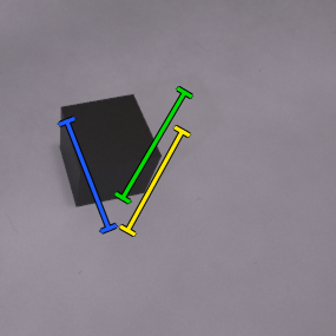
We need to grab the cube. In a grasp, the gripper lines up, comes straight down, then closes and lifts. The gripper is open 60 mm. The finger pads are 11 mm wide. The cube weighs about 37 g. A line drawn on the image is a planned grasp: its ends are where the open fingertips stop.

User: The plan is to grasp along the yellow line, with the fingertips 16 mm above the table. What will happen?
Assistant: It slips out as the fingers close.
